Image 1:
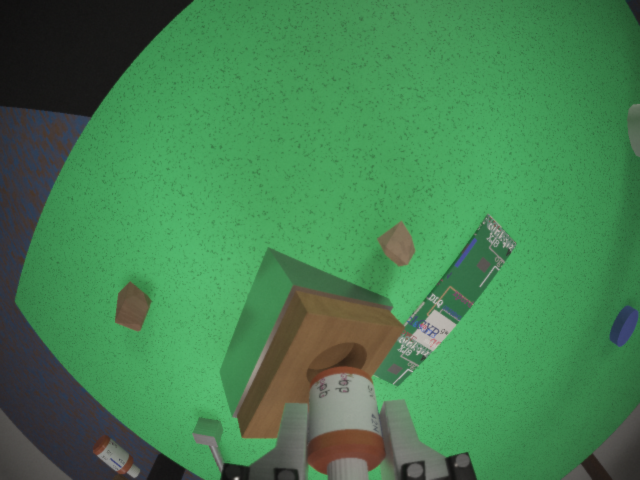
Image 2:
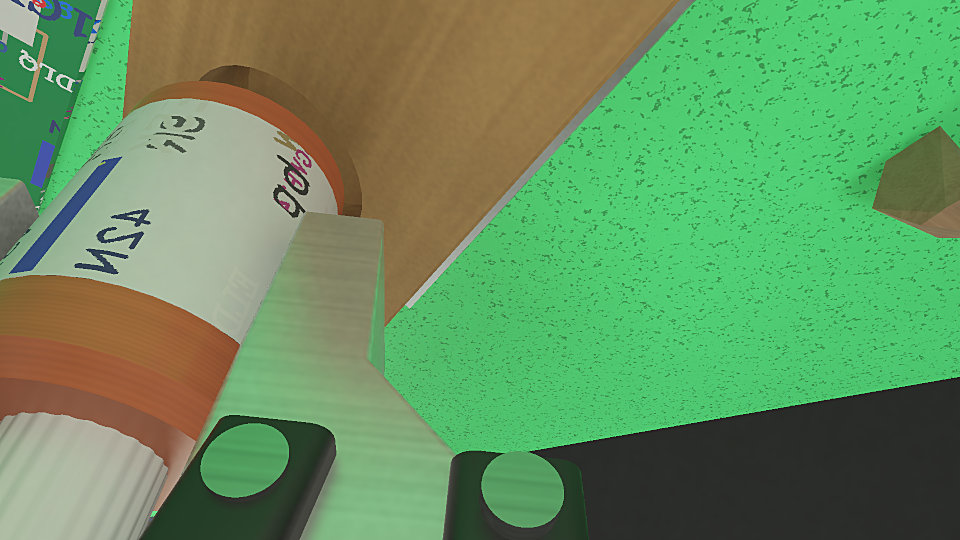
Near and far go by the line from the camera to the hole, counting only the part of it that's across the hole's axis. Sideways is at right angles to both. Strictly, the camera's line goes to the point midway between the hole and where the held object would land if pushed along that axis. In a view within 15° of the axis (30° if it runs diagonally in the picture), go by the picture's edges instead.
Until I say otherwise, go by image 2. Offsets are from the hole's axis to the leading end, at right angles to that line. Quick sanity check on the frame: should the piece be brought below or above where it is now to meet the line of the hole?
Below
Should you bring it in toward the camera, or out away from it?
Out away from it
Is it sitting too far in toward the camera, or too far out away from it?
Too far in toward the camera
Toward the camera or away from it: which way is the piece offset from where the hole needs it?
Toward
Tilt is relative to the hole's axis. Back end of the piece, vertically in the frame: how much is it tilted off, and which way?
16.0°, down
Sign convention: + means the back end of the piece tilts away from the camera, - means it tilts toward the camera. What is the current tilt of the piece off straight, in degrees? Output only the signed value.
-13.6
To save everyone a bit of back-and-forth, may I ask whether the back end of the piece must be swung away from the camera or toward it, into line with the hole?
Away
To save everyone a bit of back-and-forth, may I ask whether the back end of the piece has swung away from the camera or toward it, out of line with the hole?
Toward
